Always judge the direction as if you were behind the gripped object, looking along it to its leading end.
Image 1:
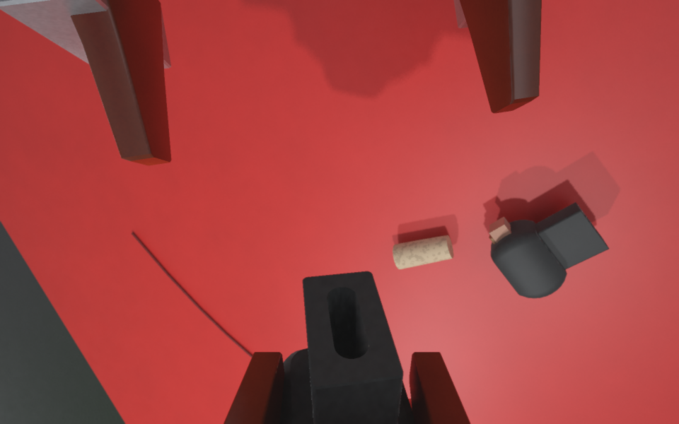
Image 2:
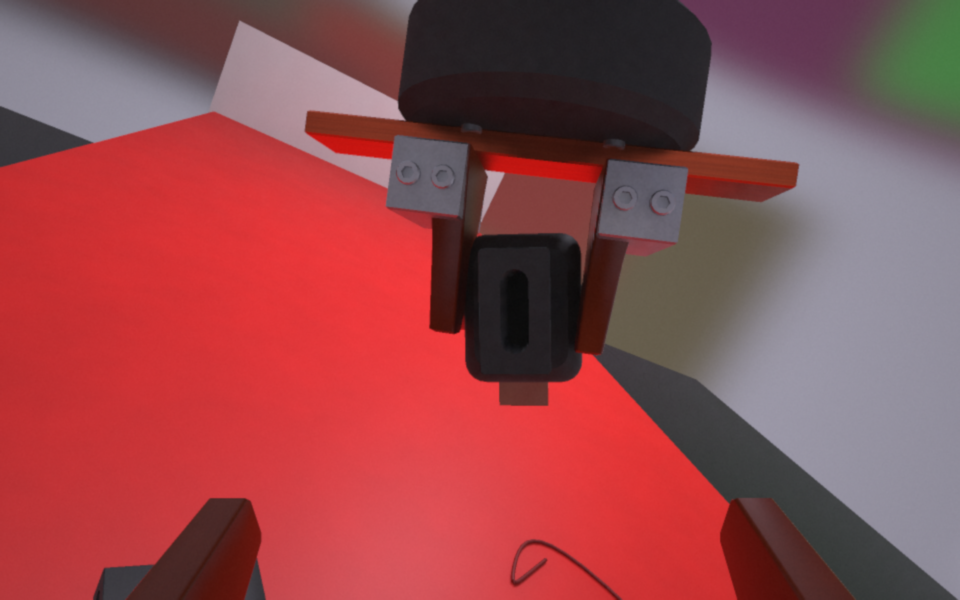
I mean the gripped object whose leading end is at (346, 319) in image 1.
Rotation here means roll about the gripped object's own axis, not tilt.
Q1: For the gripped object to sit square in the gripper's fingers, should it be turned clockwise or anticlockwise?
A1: Anticlockwise
